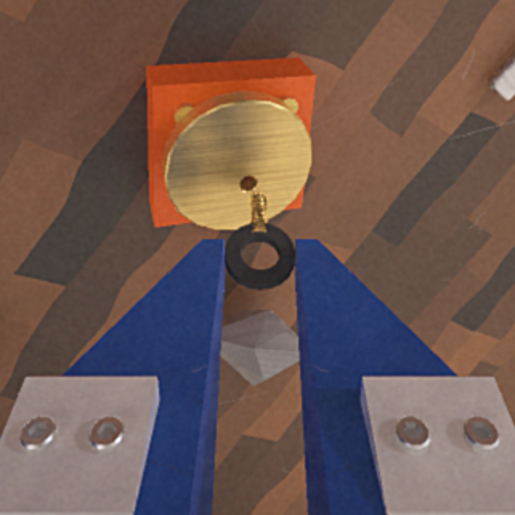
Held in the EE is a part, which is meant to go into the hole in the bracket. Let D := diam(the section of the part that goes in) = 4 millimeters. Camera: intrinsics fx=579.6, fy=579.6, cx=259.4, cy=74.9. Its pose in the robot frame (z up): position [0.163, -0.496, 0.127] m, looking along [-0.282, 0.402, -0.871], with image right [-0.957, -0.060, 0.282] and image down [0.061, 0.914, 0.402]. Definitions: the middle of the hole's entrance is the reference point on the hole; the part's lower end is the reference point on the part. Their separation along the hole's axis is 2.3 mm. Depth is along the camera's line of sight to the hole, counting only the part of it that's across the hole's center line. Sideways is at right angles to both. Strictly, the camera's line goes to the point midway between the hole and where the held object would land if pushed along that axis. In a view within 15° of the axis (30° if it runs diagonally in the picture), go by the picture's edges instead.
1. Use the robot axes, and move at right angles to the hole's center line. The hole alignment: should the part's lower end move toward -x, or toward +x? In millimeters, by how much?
2 mm +x
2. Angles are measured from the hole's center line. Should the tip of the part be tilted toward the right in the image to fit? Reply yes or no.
no
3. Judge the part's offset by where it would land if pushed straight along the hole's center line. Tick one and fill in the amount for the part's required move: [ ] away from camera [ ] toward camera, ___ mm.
Toward camera, 3 mm
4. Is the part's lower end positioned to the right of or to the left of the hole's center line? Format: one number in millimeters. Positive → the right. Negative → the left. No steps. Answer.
1
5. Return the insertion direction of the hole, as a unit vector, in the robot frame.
[0.00, 0.00, -1.00]
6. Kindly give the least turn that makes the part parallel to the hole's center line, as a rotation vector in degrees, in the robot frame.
[16, -14, 0]
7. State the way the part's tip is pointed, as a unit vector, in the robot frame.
[-0.24, -0.27, -0.93]
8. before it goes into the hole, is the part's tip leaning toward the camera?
yes
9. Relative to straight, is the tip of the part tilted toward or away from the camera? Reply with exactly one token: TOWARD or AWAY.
TOWARD
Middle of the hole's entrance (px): (248, 184)
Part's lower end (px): (258, 197)
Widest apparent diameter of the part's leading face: 17 px
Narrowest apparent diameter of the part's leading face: 11 px
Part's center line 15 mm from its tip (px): (259, 253)
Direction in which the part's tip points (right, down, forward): [-0.02, -0.64, 0.77]
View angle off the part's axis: 52 degrees
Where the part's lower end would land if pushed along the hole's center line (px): (255, 191)
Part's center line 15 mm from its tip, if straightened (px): (278, 239)
